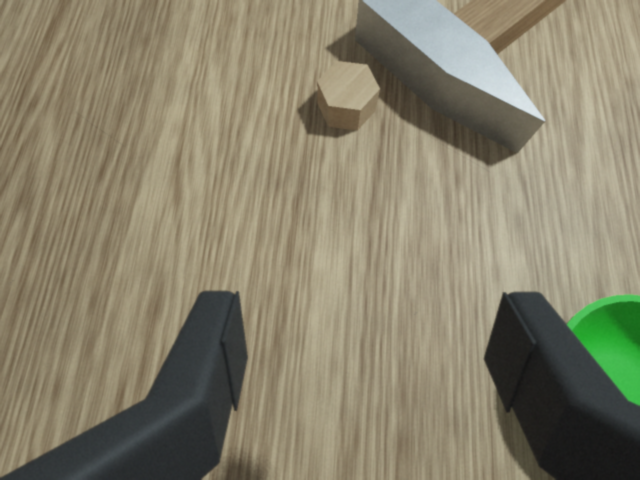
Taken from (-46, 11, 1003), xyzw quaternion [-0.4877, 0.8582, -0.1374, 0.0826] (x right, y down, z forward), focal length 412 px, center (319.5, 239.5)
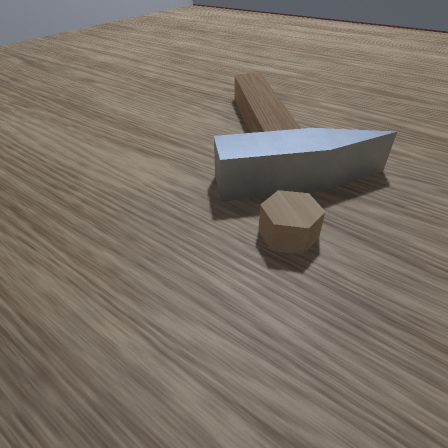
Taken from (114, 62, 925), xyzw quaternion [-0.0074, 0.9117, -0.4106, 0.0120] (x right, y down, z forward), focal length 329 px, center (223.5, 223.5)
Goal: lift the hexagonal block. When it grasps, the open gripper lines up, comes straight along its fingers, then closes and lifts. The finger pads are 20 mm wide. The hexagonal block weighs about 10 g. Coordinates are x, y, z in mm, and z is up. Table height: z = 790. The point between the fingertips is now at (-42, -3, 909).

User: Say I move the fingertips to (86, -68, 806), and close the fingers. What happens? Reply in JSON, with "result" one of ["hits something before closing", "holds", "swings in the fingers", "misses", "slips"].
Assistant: {"result": "hits something before closing"}

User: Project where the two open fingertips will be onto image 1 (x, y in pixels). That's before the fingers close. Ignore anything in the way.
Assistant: (274, 93) and (372, 93)

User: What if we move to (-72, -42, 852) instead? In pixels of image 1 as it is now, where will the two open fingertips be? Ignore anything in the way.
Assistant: (411, 363) and (572, 364)

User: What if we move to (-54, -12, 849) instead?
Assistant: (310, 363) and (467, 363)

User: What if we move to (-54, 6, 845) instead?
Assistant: (268, 390) and (424, 391)

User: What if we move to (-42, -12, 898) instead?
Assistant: (280, 313) and (502, 314)
